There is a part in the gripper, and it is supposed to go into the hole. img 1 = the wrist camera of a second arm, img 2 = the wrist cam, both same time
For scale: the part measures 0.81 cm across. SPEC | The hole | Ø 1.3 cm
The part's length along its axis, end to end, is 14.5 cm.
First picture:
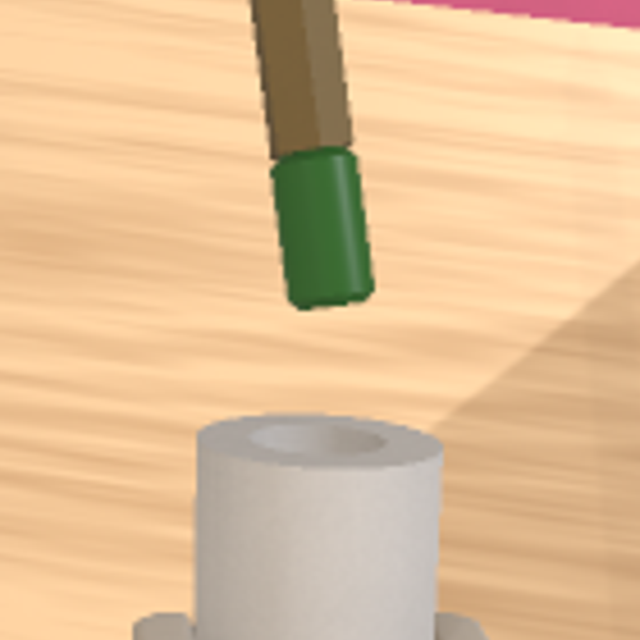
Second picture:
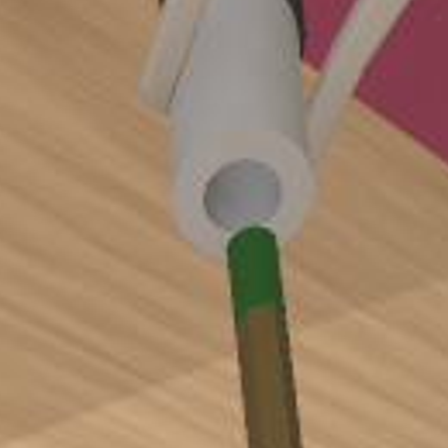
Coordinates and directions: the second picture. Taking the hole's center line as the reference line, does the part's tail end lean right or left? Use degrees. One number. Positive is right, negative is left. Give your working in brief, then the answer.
Leading end at (251, 241)
30 mm back along its center line: (270, 411)
If it were straight, that would be at (260, 387)
The difference has a component of 8.6 px right
At about 6.77 px/mm, that's 8.6 / 6.77 = 1.3 mm
Its tail end leans asin(1.3 / 30) = 2° that way, so its leading end points left
Answer: 2

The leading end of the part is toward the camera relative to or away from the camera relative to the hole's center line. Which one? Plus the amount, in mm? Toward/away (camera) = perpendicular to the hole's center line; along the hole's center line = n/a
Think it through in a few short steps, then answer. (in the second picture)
The second picture: leading end at (251, 241), hole at (242, 197)
The first picture: leading end at (332, 306), hole at (317, 438)
Let g be the gap along the axis, d the offset away from the second picture's camera, and s the offset to the right in the second picture
s ≈ 0.9 mm
In the second picture it looks 6.0 mm out along the axis: 0.6 g + 0.8 d = 6.0
In the first picture it looks 12.4 mm out along the axis: 0.97 g + 0.16 d - 0.16 s = 12.4
Solving: g = 13.3 mm, d = -2.5 mm
Answer: toward, 2.5 mm

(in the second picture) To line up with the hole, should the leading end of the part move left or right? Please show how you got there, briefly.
Leading end at (251, 241), hole at (242, 197)
Gap along the axis ≈ 13.2 mm
Pushed straight in, it lands at (247, 183)
Its miss has a component of 5.7 px right
Scale that way ≈ 6.16 px/mm
Offset = 5.7 / 6.16 = 0.9 mm
Answer: left

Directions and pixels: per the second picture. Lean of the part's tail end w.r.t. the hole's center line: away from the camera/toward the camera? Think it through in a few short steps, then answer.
If it were straight, the part would be seen about 39° from end-on
It's seen about 49° from end-on
Its tail end leans 49 - 39 = 10° away from the camera, so its leading end points toward the camera
Answer: away
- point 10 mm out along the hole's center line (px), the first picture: (320, 336)
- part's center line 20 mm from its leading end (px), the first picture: (304, 94)
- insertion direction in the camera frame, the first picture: [0.00, 0.99, 0.15]
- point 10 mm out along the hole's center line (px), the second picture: (245, 240)
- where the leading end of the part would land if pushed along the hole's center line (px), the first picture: (327, 444)

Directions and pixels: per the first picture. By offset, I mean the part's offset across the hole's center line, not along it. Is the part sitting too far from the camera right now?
No

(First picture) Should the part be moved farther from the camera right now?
Yes
